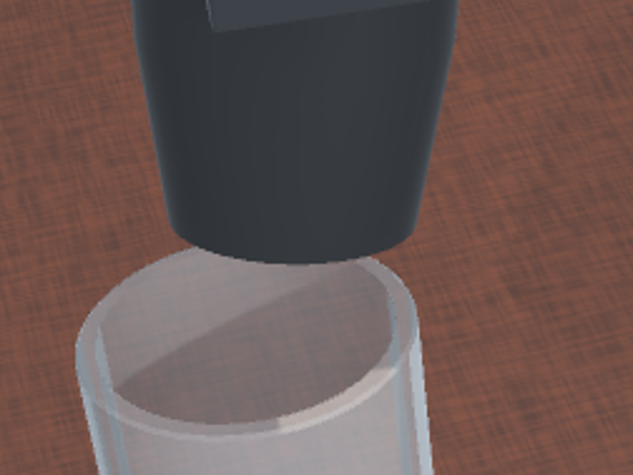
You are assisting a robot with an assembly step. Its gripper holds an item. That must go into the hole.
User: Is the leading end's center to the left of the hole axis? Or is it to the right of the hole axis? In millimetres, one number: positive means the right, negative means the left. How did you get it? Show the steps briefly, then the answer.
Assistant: Leading end at (292, 216), hole at (245, 330)
Gap along the axis ≈ 11.8 mm
Pushed straight in, it lands at (307, 320)
Its miss has a component of 62.6 px to the right
Scale that way ≈ 10.41 px/mm
Offset = 62.6 / 10.41 = 6.0 mm
Answer: 6.0
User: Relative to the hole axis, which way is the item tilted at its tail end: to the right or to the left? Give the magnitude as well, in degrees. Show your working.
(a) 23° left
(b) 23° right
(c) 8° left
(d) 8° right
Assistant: Leading end at (292, 216)
10 mm back along its center line: (294, 112)
If it were straight, that would be at (279, 122)
The difference has a component of 15.8 px to the right
At about 11.1 px/mm, that's 15.8 / 11.1 = 1.4 mm
Its tail end leans asin(1.4 / 10) = 8° that way, so its leading end points to the left
Answer: d
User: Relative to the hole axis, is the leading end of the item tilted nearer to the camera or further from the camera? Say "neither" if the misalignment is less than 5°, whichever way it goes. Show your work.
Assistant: If it were straight, the item would be seen about 58° from end-on
It's seen about 69° from end-on
Its tail end leans 69 - 58 = 11° further from the camera, so its leading end points nearer to the camera
Answer: nearer
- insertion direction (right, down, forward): [0.10, 0.75, 0.65]
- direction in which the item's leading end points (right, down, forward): [-0.03, 0.87, 0.49]
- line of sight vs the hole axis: 55°
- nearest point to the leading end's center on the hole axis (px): (228, 226)
